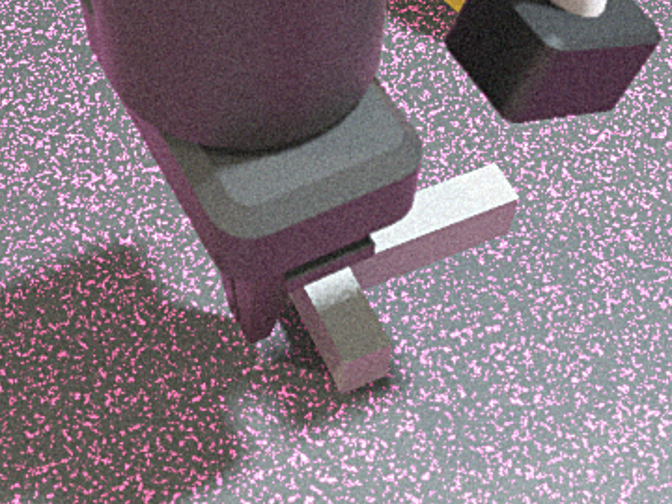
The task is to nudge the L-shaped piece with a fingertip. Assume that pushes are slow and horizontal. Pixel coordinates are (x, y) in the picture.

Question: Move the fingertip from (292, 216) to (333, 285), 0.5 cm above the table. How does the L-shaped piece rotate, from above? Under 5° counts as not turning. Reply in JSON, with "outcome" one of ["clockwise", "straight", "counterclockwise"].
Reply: {"outcome": "counterclockwise"}
